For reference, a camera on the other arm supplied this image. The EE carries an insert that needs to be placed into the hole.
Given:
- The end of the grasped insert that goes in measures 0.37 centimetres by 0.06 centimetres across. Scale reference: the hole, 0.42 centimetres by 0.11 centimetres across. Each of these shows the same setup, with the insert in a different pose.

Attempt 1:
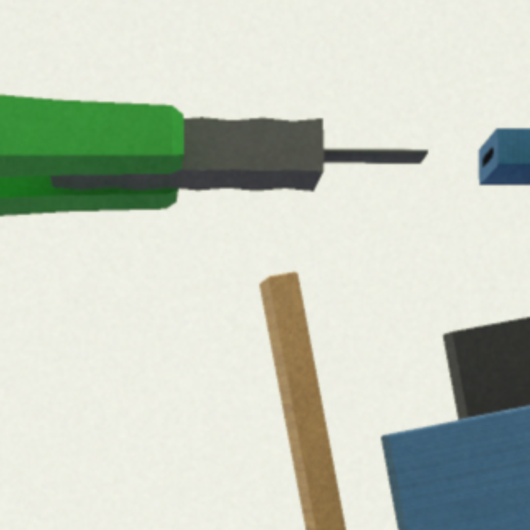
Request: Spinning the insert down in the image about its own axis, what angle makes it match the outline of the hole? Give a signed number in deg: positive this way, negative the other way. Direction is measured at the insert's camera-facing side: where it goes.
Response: 0

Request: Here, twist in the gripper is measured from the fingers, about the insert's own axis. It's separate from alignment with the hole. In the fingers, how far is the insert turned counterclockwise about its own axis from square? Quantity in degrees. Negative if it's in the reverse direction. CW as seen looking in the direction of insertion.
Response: 0

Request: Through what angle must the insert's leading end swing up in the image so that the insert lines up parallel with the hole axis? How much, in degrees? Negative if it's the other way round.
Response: 0

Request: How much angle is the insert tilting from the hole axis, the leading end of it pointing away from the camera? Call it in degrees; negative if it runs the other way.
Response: 0

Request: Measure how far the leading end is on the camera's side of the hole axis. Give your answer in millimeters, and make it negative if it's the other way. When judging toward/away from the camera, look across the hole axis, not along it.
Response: 0.0

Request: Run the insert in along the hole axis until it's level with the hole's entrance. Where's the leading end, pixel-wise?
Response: (487, 157)

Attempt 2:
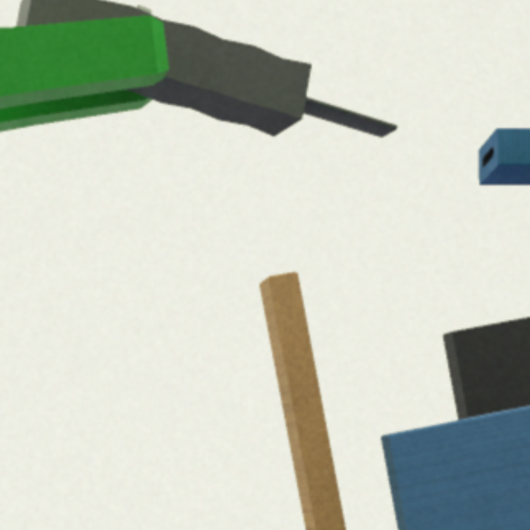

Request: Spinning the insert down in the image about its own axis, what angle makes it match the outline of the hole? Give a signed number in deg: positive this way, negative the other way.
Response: -3

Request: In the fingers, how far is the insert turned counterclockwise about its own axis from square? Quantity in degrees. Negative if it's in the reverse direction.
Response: 10

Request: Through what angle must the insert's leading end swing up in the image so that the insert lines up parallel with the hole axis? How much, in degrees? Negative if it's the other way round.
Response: 15

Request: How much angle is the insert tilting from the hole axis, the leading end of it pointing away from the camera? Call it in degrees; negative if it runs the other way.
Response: 14

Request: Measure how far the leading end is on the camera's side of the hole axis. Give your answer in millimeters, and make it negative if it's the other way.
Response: 2.0

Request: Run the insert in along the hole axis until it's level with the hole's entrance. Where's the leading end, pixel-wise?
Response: (494, 132)

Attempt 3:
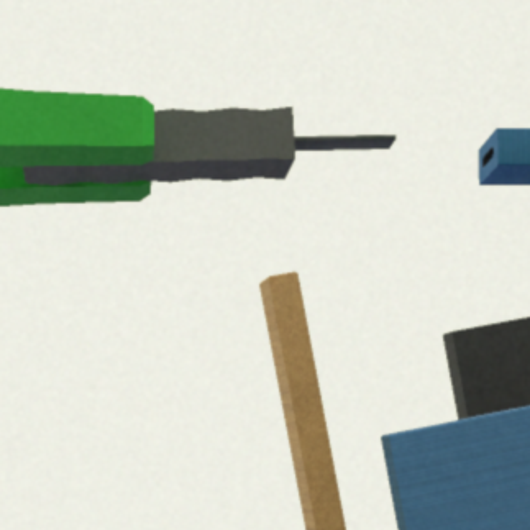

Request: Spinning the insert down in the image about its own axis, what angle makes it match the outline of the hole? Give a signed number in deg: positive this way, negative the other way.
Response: 0

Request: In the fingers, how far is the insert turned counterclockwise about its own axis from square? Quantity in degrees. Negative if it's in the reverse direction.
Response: 0

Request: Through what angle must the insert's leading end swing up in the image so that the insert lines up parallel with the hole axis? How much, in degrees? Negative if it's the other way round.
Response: -2

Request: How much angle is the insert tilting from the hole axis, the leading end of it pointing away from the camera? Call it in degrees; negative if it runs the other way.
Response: 2

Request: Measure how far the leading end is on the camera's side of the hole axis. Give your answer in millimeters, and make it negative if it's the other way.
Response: -2.4

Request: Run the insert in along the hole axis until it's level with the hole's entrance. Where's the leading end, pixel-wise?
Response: (483, 142)

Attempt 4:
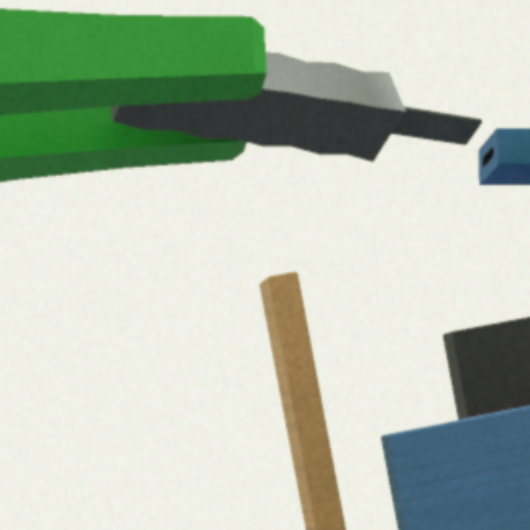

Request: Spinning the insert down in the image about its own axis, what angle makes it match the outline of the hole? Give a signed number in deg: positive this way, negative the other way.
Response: 28

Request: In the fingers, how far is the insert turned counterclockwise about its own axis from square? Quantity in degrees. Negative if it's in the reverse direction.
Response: 28

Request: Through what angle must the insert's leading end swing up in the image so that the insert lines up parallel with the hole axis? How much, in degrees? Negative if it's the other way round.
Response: 7

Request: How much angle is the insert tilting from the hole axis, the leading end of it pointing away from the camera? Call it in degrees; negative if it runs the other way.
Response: 20

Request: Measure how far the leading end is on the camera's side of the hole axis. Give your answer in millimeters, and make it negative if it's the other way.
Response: 1.8

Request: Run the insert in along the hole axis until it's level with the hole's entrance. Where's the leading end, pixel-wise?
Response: (494, 132)

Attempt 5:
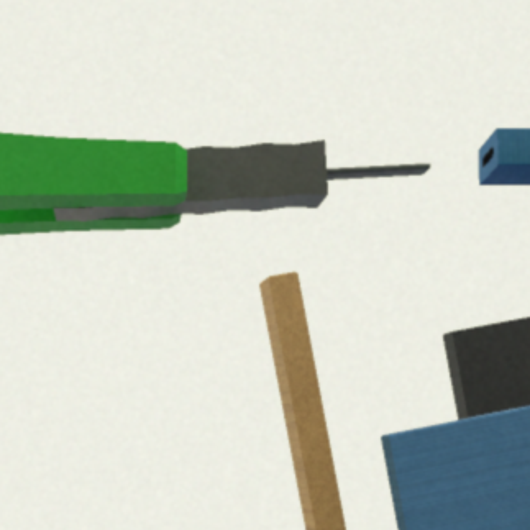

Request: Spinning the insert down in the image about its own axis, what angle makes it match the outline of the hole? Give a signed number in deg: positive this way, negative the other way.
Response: -5

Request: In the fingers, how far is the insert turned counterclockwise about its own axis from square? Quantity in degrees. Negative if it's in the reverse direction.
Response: 0

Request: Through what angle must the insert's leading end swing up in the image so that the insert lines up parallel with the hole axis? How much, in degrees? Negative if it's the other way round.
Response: -3

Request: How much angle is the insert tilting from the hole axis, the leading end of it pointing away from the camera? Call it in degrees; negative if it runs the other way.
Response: 1

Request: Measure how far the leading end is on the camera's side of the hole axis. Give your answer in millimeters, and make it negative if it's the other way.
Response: 0.5

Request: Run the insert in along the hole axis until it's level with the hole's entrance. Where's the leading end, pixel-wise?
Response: (488, 169)

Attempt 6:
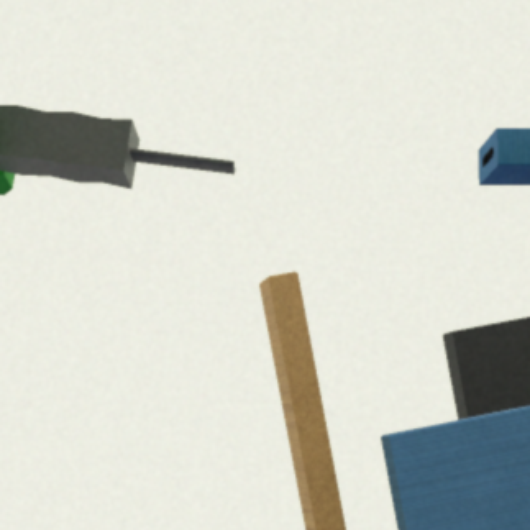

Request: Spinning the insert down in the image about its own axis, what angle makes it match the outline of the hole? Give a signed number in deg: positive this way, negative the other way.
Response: -2

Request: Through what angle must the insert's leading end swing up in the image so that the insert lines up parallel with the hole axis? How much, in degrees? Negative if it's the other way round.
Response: 6

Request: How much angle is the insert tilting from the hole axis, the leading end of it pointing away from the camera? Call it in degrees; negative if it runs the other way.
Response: -10

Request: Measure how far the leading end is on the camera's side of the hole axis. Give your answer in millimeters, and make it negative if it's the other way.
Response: -2.3

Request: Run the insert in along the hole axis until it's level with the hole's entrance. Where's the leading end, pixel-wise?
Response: (481, 169)

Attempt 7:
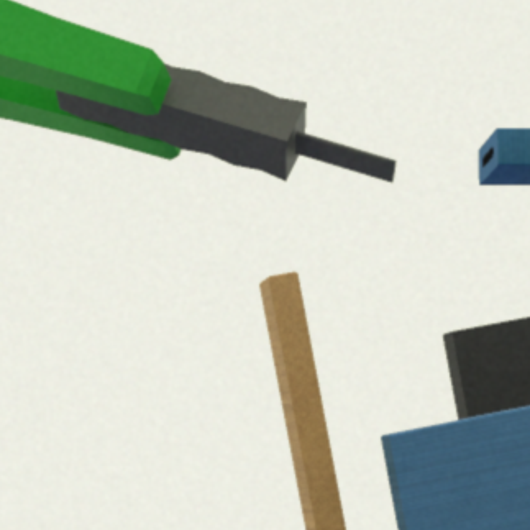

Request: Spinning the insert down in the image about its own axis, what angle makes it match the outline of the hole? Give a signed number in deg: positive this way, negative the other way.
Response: 19

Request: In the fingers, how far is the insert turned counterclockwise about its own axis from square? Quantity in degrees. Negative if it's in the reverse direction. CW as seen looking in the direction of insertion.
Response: 19

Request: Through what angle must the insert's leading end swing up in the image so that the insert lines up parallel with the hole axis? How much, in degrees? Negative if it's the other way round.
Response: 16

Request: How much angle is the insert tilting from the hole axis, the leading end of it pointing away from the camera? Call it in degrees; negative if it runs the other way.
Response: -21

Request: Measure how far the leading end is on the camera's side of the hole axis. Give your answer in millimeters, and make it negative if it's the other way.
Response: -0.7

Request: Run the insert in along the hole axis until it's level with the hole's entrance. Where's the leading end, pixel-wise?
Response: (484, 172)

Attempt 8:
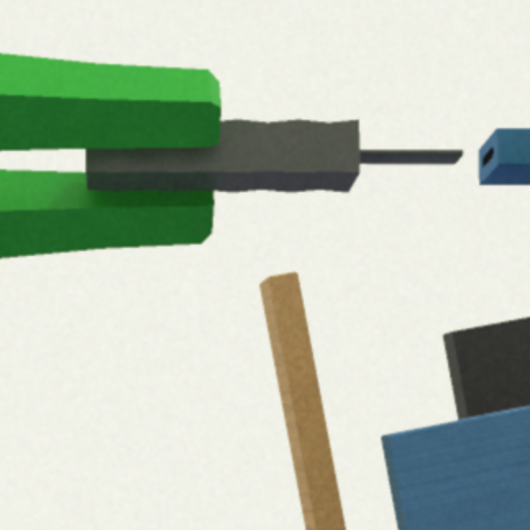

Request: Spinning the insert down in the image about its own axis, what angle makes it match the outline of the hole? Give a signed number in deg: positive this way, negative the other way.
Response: 0

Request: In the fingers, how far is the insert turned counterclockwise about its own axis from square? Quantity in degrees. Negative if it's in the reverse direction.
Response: -30

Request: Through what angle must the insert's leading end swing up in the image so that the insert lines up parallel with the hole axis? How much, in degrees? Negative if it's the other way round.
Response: 0

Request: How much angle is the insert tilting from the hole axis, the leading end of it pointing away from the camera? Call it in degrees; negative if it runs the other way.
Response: 0

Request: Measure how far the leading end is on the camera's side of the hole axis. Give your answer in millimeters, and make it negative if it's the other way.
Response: 0.0

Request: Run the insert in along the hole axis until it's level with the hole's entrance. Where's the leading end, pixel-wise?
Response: (487, 157)
